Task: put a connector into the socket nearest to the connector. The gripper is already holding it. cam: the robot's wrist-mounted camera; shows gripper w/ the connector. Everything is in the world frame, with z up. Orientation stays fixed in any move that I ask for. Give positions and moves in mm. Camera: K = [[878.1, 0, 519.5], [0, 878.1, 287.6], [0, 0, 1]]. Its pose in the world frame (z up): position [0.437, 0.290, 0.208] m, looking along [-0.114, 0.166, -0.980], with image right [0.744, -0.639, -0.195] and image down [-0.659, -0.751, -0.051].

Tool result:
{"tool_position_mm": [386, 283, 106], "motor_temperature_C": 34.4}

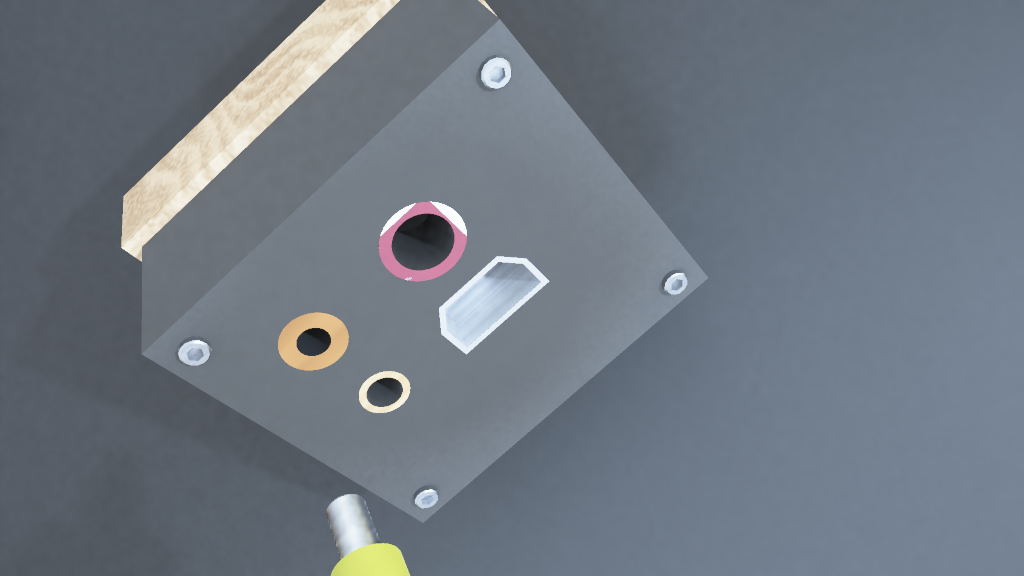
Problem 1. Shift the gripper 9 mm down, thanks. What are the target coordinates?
[386, 283, 97]
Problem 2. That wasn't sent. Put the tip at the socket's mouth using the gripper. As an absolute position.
[390, 309, 85]
